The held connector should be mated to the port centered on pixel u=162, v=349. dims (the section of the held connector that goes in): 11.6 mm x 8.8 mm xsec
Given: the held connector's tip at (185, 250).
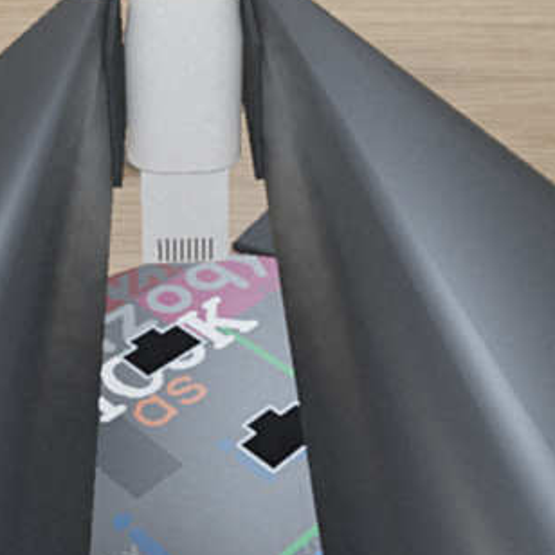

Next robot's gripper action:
Twist the held connector 40 deg counterclockwise, as seen from its rear end. Move the held connector 4 mm left and 15 mm away from the camera. Then slide it straight in.
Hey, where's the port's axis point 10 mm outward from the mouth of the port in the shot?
(160, 298)
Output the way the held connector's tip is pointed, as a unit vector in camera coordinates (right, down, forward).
[-0.02, 0.94, 0.33]
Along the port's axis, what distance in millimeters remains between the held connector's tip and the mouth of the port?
29 mm
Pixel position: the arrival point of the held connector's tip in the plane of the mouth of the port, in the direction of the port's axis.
(191, 413)
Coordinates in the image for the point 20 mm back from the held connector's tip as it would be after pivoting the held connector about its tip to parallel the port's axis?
(180, 123)
